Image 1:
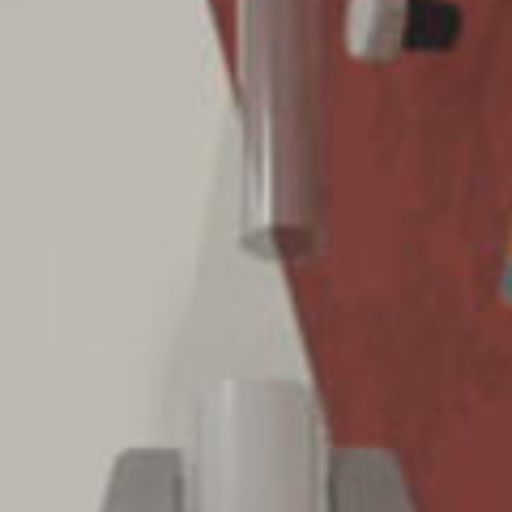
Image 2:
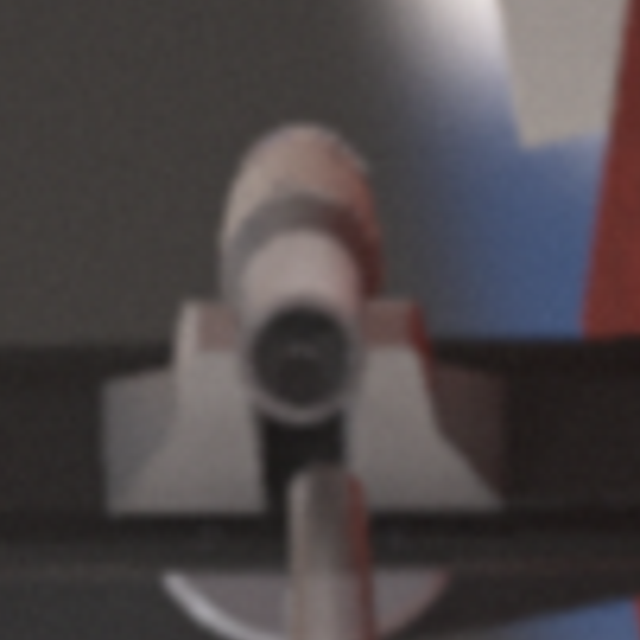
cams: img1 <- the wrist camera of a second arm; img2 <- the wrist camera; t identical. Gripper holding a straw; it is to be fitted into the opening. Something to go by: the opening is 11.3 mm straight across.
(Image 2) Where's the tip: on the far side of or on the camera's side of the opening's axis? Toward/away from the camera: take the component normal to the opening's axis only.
far side
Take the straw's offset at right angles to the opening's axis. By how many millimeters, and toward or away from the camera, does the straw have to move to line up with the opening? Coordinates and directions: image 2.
12.1 mm toward the camera.
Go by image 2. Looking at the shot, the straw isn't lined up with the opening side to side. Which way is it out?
Right
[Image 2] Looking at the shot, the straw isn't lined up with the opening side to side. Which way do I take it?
Left
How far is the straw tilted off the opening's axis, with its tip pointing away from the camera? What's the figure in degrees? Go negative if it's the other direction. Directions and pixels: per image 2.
-1.0
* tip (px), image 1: (283, 244)
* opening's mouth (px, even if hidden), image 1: (254, 405)
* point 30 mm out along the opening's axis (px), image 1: (252, 145)
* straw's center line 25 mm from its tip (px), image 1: (278, 25)
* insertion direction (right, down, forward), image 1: [0.00, 0.90, -0.44]
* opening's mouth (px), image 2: (301, 357)
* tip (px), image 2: (327, 498)
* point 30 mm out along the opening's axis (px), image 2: (302, 444)
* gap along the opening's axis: 11.2 mm
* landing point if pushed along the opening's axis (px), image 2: (326, 464)
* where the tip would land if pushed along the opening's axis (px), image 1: (285, 355)
